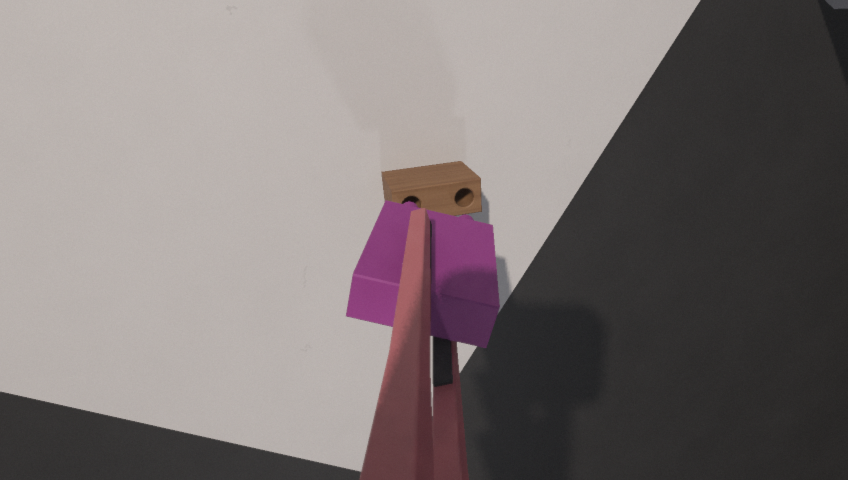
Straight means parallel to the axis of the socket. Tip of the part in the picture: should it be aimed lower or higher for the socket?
lower
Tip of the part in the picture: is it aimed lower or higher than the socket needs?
higher
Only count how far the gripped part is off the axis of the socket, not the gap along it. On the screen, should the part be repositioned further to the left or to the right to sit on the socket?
It should be repositioned further to the right.
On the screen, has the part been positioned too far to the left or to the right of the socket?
It has been positioned too far to the left.
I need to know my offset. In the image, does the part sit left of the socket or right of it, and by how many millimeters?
Left of it, 2.0 mm
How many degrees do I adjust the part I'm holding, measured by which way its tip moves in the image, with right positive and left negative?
-18.0°
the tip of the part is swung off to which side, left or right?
right
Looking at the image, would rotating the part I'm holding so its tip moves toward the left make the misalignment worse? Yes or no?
No
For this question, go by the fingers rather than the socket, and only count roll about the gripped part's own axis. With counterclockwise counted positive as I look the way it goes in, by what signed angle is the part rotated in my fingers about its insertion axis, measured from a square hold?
-28.2°
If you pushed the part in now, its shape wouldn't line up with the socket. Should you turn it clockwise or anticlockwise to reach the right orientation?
Turn it anticlockwise.
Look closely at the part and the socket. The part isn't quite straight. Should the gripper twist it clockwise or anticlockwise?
anticlockwise
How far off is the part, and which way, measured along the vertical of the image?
2.1 mm toward the bottom
